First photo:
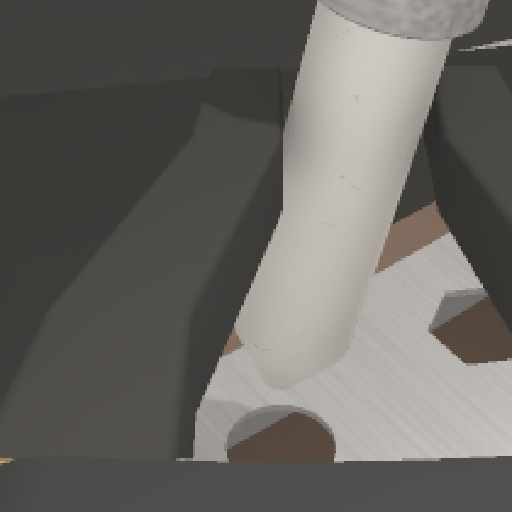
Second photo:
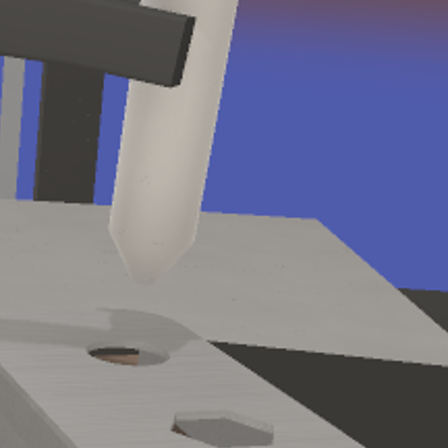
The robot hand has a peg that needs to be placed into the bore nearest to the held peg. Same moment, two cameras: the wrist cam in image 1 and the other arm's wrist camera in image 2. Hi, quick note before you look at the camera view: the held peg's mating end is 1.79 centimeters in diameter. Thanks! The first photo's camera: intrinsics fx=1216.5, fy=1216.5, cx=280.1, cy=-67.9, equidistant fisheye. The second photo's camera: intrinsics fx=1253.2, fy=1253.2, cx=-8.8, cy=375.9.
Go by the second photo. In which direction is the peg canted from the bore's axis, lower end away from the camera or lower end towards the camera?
Away
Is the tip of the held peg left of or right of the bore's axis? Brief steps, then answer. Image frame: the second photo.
Lower end at (144, 278), bore at (127, 352)
Gap along the axis ≈ 16.5 mm
Pushed straight in, it lands at (136, 353)
Its miss has a component of 8.9 px right
Scale that way ≈ 4.66 px/mm
Offset = 8.9 / 4.66 = 1.9 mm
=> Right
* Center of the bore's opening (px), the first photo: (281, 446)
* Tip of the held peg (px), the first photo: (277, 377)
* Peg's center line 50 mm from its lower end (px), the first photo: (355, 118)
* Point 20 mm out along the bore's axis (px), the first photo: (281, 372)
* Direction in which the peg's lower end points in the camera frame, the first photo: [-0.21, 0.89, 0.41]
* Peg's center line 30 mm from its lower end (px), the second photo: (165, 144)
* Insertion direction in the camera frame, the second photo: [-0.06, 0.95, 0.32]
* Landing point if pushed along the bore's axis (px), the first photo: (277, 438)
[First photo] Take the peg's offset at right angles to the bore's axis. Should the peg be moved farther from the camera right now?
No
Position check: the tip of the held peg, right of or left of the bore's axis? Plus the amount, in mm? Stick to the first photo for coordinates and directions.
Left, 0.6 mm
